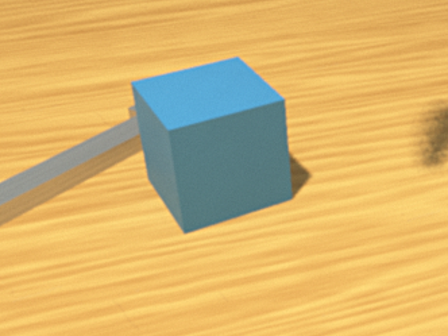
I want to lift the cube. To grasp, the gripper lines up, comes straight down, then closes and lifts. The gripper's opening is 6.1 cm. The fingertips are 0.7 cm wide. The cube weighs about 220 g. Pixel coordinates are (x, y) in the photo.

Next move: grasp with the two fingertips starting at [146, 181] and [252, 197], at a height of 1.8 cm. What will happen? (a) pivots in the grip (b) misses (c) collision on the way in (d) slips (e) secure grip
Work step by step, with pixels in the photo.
Way in: clear.
The fingers overlap it by 4.4 cm from their tips.
They meet a corner or a slope.
That's too steep for friction to hold.
Answer: d
